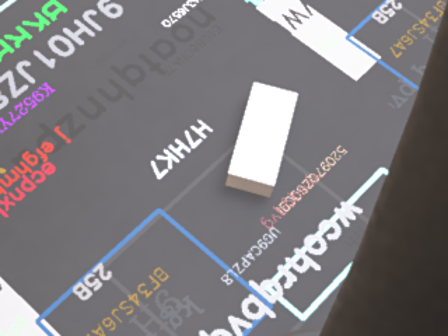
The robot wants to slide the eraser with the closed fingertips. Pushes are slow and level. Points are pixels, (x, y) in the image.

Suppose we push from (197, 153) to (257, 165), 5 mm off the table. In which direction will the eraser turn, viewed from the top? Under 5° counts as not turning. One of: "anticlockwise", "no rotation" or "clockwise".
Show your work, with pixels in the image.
In the image, it goes mostly right.
The center of mass is at (262, 138).
The push's line passes below the center of mass.
Pushing right, below the center of mass, turns it counterclockwise.
Answer: anticlockwise
